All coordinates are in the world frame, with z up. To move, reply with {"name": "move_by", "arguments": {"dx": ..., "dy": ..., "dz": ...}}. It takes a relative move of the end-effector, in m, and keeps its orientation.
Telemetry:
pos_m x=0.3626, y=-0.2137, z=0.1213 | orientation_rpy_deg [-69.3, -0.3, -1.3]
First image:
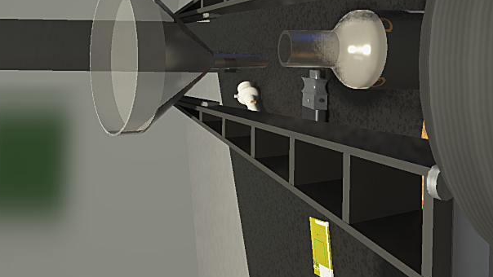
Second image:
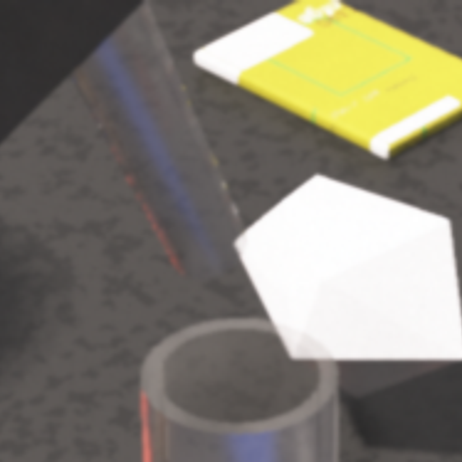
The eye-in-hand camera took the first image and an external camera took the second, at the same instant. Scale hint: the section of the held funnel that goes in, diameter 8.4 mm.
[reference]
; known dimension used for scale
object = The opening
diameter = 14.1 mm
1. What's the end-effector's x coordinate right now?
0.3626 m

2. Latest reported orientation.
[-69.3, -0.3, -1.3]
